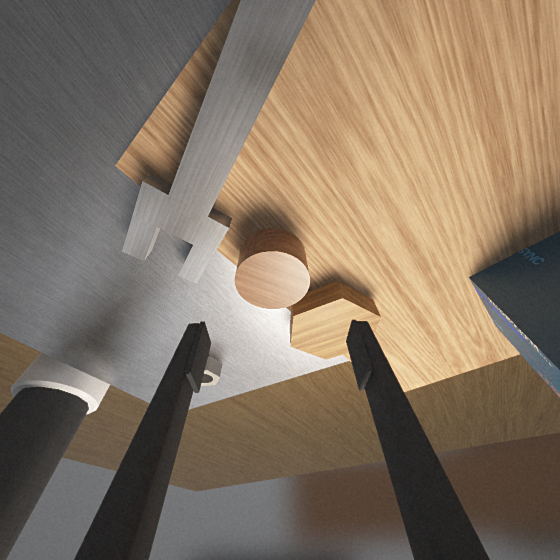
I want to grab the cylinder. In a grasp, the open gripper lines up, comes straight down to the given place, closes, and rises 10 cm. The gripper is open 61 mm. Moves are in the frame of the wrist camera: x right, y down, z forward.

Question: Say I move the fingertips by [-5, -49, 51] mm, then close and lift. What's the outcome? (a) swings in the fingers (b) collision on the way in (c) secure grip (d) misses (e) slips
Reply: e
